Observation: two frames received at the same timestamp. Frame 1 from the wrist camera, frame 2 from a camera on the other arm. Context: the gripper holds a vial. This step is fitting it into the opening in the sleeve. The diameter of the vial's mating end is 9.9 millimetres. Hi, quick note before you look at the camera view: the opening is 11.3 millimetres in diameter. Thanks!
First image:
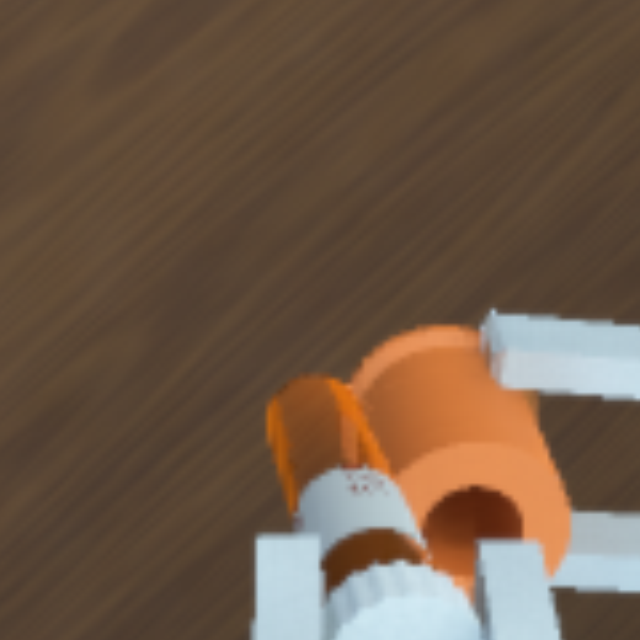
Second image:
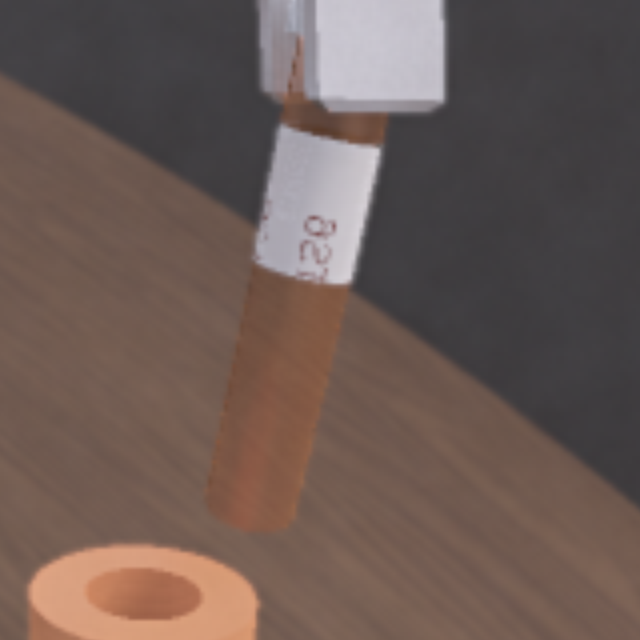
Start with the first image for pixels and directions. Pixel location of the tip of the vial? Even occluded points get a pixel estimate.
[312, 417]

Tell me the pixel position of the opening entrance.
[472, 532]

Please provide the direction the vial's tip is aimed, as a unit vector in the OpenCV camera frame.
[-0.10, -0.41, 0.91]

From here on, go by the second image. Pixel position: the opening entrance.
[143, 593]

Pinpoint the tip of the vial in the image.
[247, 514]

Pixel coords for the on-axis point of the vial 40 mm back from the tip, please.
[325, 159]

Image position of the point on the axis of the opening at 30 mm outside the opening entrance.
[159, 285]

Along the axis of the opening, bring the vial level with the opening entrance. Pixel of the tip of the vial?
[246, 519]

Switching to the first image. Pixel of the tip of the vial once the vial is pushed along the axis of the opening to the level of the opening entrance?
[312, 414]

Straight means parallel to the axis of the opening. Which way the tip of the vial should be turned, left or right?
It should be turned to the right.

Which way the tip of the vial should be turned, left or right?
It should be turned to the right.

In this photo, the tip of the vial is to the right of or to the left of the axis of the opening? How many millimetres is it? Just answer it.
left, 13.9 mm

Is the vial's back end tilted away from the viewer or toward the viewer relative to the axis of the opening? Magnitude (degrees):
toward, 5°

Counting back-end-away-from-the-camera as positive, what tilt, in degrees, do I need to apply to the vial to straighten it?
5 degrees

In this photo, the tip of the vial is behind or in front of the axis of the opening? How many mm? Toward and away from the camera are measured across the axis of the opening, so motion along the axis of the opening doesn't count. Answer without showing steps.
in front, 17.9 mm

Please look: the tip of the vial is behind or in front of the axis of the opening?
in front

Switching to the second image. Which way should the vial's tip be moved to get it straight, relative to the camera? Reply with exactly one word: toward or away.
toward

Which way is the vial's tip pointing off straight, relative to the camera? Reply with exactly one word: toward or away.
away

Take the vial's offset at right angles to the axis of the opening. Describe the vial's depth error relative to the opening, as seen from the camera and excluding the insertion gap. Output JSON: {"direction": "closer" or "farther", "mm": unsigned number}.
{"direction": "farther", "mm": 20.3}

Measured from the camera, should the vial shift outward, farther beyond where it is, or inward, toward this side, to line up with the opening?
Inward
